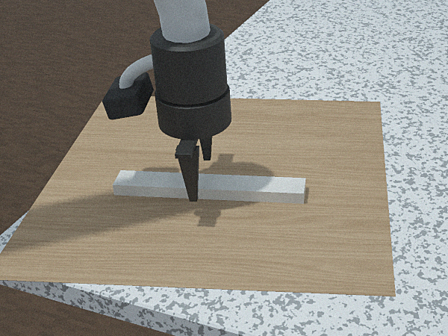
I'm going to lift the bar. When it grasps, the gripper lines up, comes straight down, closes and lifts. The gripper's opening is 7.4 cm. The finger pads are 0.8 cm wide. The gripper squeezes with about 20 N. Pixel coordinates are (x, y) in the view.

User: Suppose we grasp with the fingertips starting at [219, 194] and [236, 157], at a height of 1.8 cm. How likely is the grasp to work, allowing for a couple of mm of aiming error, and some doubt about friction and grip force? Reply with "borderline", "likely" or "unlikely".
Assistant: unlikely
